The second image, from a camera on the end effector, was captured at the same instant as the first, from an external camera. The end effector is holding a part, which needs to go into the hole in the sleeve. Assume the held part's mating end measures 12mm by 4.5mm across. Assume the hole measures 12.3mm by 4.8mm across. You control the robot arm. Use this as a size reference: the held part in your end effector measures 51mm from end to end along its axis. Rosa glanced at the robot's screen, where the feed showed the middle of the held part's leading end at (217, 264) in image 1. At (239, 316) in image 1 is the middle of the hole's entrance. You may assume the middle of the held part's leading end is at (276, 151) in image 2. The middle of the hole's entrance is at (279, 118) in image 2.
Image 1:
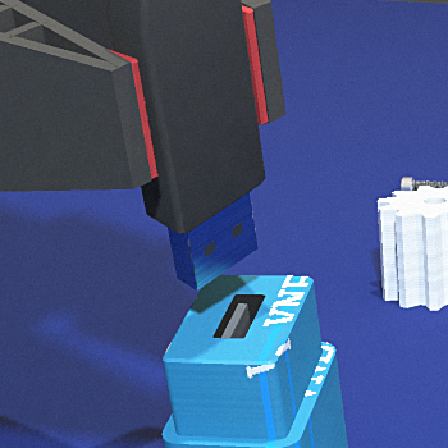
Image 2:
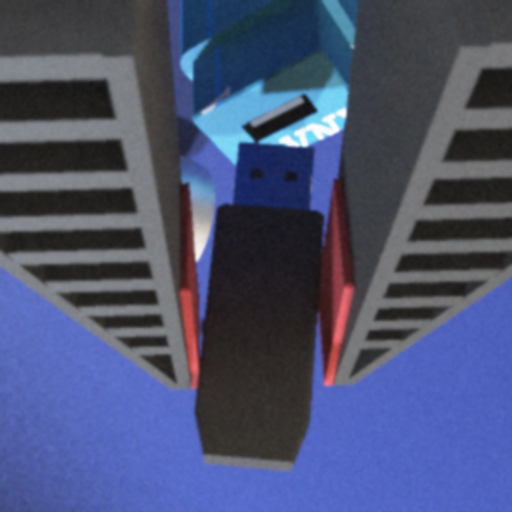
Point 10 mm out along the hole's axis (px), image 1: (230, 255)
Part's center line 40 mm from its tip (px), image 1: (177, 25)
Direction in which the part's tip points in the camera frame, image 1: [0.08, 0.74, 0.66]
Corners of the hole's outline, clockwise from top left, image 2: (240, 126), (305, 92), (319, 111), (255, 143)
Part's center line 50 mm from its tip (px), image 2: (248, 458)
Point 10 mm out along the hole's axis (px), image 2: (282, 166)
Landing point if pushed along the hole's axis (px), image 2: (273, 110)
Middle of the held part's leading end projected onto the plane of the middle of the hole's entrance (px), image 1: (226, 315)
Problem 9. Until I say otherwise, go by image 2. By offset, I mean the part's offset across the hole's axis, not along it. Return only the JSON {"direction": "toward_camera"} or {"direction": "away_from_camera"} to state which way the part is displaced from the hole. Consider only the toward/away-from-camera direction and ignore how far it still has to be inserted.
{"direction": "toward_camera"}
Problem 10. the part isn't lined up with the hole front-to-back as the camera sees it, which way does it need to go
back, away from the camera
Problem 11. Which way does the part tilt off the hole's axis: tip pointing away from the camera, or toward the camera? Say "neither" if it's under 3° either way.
Toward
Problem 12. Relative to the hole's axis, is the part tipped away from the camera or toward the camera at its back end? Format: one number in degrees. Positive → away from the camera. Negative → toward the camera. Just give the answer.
8.3
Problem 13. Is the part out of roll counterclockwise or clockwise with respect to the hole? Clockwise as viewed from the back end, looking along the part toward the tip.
Clockwise
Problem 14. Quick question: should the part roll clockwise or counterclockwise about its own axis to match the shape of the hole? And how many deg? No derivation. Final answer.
Counterclockwise, 33.1°
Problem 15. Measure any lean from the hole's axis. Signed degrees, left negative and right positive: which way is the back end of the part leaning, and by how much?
-7.8°
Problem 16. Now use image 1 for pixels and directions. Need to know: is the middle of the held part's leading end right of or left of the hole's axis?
Left
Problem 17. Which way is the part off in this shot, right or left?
It's off to the left.
